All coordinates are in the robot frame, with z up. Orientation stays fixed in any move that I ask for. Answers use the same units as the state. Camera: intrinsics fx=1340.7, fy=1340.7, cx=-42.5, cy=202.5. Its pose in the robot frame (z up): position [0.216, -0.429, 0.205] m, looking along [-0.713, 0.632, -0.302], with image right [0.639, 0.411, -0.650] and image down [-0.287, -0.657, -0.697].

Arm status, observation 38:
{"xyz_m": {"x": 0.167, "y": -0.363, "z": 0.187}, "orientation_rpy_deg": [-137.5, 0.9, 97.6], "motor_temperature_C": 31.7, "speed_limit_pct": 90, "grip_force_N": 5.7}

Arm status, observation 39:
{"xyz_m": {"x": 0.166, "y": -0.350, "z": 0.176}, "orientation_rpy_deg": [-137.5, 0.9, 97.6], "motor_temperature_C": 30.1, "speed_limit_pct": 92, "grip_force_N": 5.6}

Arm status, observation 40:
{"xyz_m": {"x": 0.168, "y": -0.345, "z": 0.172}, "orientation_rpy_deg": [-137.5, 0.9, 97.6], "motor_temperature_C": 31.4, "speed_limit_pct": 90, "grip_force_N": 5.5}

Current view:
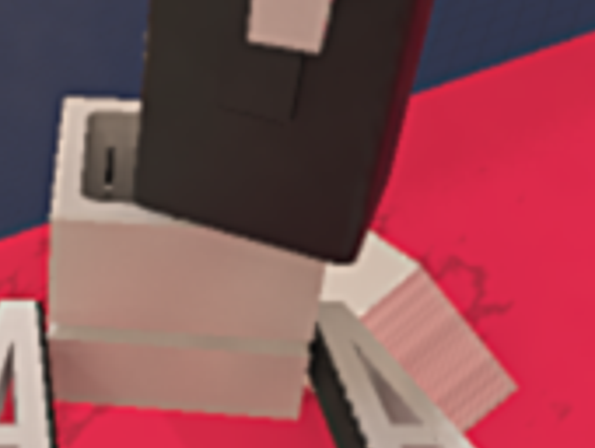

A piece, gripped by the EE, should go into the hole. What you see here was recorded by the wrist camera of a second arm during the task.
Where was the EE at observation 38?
{"x": 0.167, "y": -0.363, "z": 0.187}
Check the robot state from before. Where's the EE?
{"x": 0.168, "y": -0.345, "z": 0.172}
